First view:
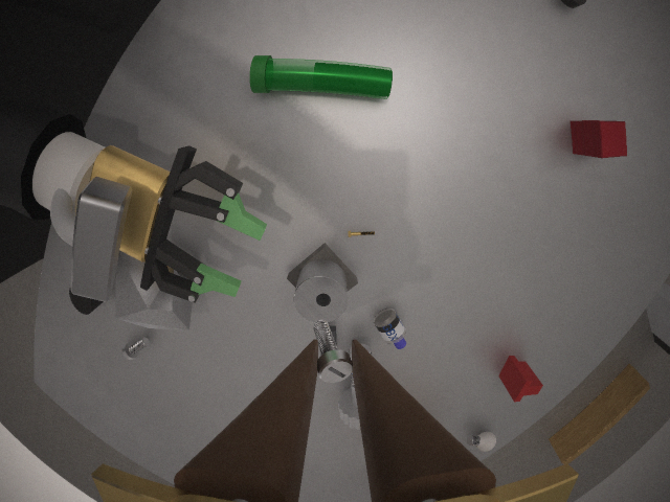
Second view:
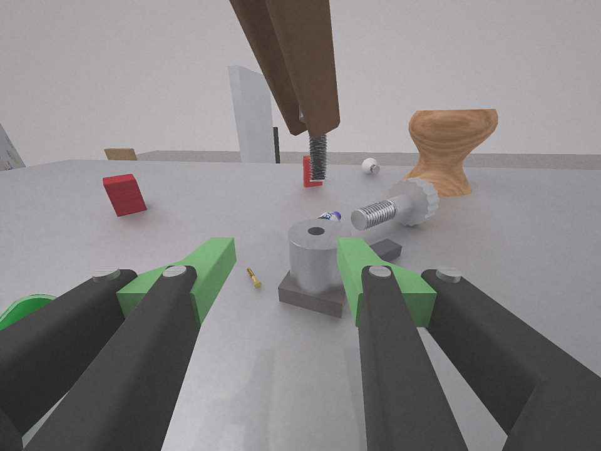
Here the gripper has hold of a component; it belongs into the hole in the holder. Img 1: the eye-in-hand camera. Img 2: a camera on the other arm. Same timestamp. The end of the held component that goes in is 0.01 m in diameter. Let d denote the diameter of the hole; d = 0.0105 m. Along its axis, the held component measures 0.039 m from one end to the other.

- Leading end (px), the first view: (320, 325)
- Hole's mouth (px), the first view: (323, 300)
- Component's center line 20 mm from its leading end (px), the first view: (328, 347)
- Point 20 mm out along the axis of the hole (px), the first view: (322, 314)
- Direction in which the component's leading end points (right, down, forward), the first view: [-0.26, -0.45, 0.86]
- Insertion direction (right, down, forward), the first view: [0.00, -0.34, 0.94]
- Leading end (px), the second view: (318, 181)
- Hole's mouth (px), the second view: (316, 231)
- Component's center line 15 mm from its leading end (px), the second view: (318, 152)
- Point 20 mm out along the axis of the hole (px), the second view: (316, 200)
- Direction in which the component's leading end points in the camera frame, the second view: [0.03, 0.98, 0.19]
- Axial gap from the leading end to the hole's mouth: 31 mm
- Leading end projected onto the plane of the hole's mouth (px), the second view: (318, 231)
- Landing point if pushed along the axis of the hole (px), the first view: (322, 301)
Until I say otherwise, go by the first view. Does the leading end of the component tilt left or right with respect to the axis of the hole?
Left
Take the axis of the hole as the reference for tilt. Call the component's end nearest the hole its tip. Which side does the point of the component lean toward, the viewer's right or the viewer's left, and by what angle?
The viewer's left, 15°
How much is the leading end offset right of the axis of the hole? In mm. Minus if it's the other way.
-1
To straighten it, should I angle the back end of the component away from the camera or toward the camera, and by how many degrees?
Toward the camera, 6 degrees
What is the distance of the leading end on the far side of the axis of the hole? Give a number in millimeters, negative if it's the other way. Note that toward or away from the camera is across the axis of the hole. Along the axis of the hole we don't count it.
1
